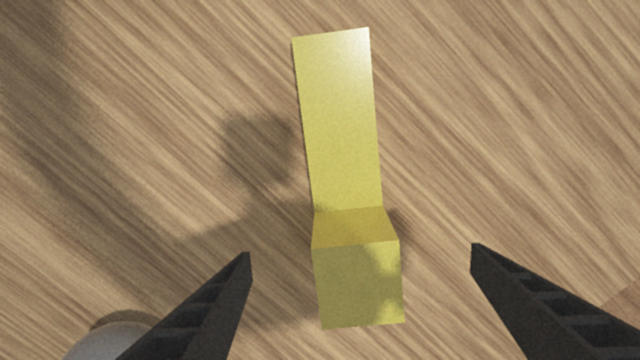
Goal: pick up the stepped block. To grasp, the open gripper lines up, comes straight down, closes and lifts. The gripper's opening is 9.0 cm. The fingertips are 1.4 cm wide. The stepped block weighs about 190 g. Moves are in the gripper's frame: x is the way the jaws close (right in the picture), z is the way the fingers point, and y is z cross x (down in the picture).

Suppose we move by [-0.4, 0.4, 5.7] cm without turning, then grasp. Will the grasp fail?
No.

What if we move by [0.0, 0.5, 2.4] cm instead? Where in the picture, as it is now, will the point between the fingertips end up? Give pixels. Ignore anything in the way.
[355, 247]

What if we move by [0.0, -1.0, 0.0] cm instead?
[359, 238]

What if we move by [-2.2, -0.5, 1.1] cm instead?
[308, 242]

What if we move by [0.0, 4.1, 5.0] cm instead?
[353, 285]
